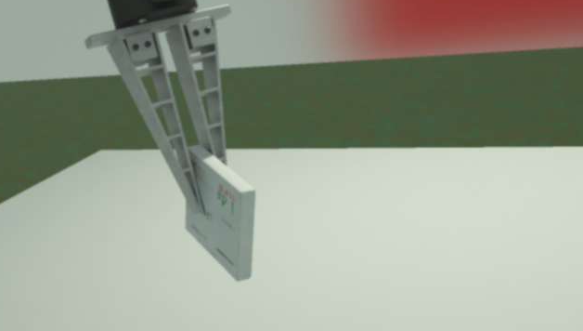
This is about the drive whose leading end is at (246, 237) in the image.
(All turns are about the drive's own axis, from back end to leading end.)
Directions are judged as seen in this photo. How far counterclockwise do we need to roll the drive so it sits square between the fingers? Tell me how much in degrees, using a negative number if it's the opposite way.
6
